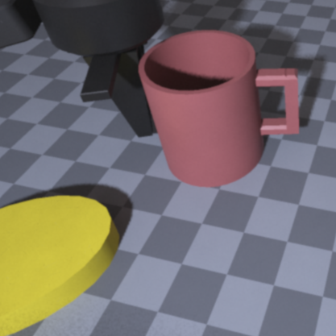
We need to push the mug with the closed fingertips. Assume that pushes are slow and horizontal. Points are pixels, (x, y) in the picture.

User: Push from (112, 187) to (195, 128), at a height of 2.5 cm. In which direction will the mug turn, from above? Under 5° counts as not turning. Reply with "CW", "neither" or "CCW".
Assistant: CW
